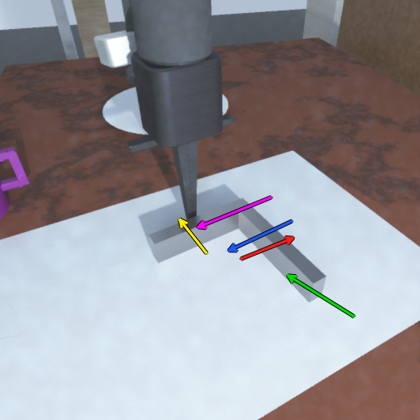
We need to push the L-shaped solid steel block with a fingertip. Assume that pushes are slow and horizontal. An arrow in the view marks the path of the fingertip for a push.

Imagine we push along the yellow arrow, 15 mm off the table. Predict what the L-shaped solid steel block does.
It slides, and turns clockwise by about 15° (seen from above).
